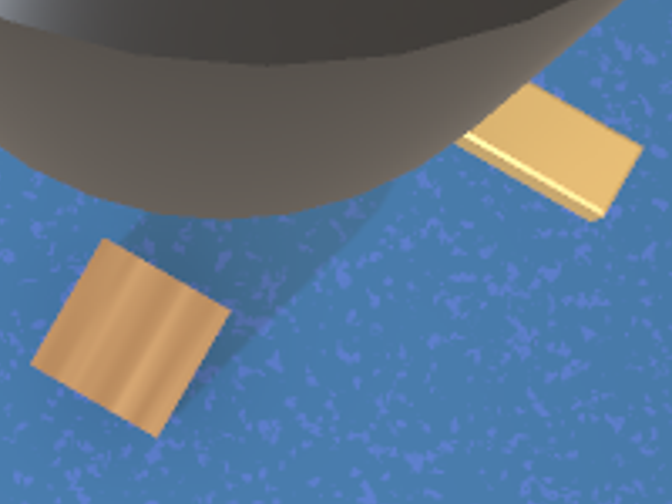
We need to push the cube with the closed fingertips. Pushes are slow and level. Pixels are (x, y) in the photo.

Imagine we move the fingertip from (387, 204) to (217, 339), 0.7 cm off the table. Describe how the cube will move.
It slides, and turns clockwise by about 20° (seen from above).
